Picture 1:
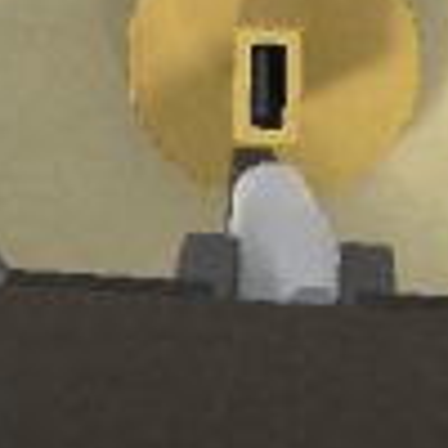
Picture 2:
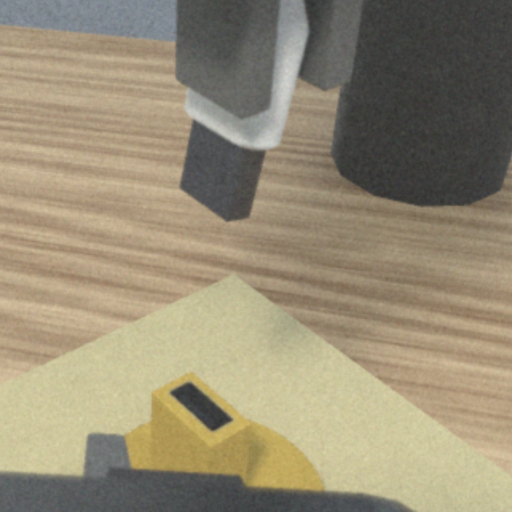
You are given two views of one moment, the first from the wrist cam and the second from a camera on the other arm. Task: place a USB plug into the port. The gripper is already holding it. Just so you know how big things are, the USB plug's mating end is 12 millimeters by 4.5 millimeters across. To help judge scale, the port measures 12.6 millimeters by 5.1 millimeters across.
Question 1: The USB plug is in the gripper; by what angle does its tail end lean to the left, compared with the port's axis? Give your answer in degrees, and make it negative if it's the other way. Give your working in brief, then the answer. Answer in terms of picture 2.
Tip at (213, 203)
10 mm back along its center line: (227, 141)
If it were straight, that would be at (217, 144)
The difference has a component of 10.1 px to the right
At about 6.97 px/mm, that's 10.1 / 6.97 = 1.4 mm
Its tail end leans asin(1.4 / 10) = 8° that way, so its tip points to the left
So: -8
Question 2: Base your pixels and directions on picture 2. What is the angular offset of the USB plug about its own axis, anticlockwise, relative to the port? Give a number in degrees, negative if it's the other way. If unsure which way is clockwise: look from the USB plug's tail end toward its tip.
-3
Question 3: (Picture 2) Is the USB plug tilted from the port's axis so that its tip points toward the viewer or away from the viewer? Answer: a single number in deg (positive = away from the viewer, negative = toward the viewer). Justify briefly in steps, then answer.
If it were straight, the USB plug would be seen about 58° from end-on
It's seen about 67° from end-on
Its tail end leans 67 - 58 = 9° away from the viewer, so its tip points toward the viewer
So: -9
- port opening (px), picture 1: (268, 86)
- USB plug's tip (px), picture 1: (248, 199)
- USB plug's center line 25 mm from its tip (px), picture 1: (288, 298)
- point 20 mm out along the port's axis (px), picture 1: (260, 131)
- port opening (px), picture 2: (200, 405)
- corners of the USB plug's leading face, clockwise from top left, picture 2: (178, 188), (200, 185), (250, 219), (226, 223)
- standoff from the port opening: 43.1 mm
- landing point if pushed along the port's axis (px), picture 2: (200, 406)
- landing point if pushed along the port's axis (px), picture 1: (267, 86)
